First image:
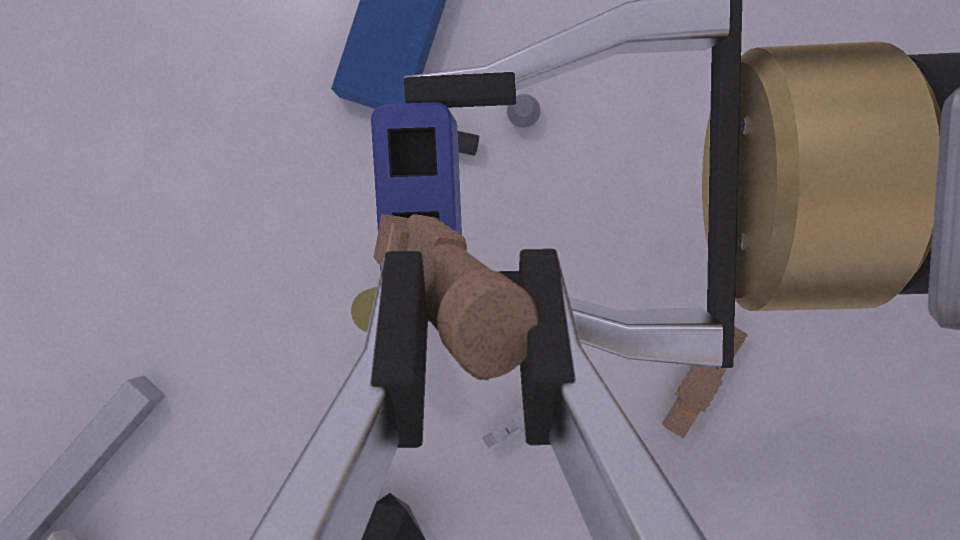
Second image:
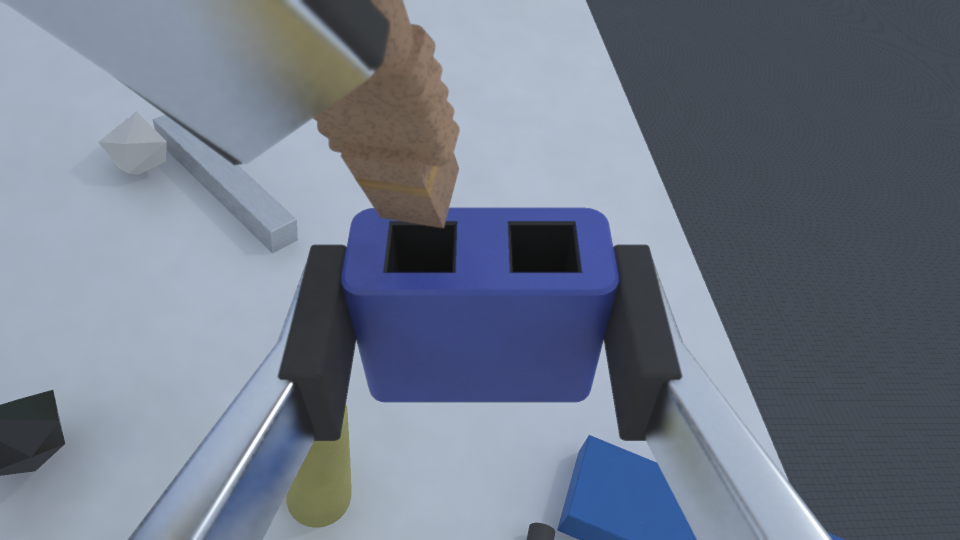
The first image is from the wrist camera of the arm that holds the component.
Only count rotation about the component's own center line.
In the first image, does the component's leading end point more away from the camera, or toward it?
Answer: away

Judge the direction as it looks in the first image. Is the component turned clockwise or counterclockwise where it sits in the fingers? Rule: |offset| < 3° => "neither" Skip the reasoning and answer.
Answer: clockwise
